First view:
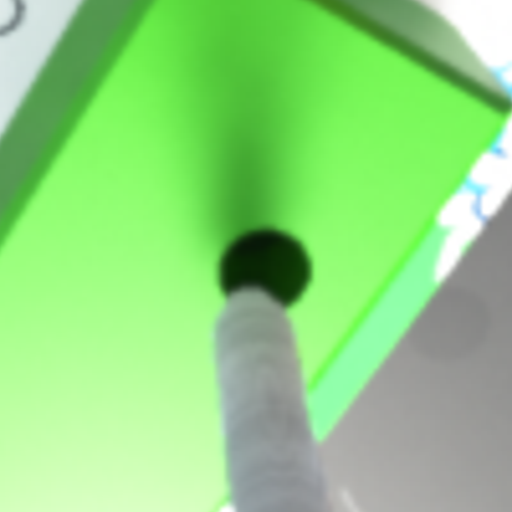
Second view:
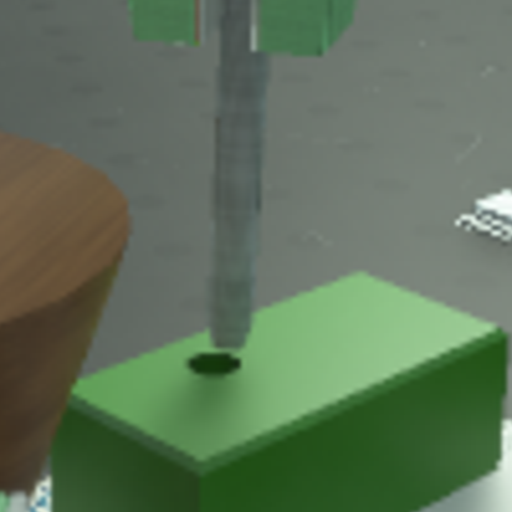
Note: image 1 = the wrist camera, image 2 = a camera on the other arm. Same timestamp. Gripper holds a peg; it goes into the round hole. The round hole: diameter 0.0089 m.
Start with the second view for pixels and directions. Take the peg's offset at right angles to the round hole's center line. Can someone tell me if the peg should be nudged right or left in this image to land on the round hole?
It should be nudged left.

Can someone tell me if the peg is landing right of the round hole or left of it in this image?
It's landing right of it.

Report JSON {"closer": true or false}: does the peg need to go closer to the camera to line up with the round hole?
{"closer": true}

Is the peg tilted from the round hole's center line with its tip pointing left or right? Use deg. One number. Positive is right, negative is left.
-2

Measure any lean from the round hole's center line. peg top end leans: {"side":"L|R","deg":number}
{"side":"R","deg":2}
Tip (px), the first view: [249, 314]
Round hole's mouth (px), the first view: [264, 272]
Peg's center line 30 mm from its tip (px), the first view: [276, 484]
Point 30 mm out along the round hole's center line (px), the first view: [309, 435]
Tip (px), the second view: [228, 344]
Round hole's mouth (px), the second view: [214, 363]
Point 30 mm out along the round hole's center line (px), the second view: [216, 189]
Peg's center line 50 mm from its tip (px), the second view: [244, 48]
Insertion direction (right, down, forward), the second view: [-0.03, 0.92, 0.38]
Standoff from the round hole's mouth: 2.1 mm
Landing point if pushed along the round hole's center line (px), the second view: [228, 356]
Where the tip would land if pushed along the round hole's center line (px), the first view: [247, 304]

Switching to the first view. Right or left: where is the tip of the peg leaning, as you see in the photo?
right

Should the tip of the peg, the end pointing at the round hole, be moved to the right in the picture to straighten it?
No
